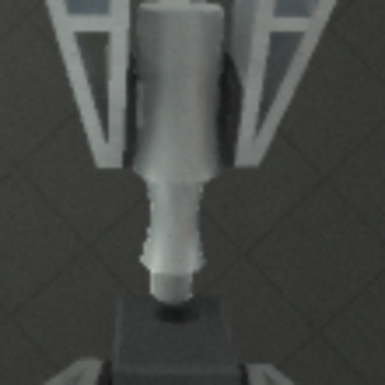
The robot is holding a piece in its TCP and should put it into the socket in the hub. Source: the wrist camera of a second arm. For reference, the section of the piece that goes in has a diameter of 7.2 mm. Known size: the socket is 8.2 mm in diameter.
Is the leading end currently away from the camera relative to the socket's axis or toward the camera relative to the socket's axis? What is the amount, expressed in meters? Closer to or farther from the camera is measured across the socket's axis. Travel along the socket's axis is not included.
Away, 0.005 m
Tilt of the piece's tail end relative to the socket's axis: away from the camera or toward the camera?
Toward
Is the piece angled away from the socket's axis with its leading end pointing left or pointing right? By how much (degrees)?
0°
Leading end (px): (171,294)
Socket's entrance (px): (177,314)
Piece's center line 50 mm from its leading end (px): (180,31)
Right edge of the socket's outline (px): (199,315)
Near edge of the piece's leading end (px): (171,303)
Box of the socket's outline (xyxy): [154, 306, 199, 322]
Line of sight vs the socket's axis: 68°
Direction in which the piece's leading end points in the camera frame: [-0.02, 0.98, 0.18]
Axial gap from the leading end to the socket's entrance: 0.002 m
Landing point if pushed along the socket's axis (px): (171,305)
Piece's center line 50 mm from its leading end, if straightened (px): (178,27)
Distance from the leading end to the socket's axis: 0.005 m
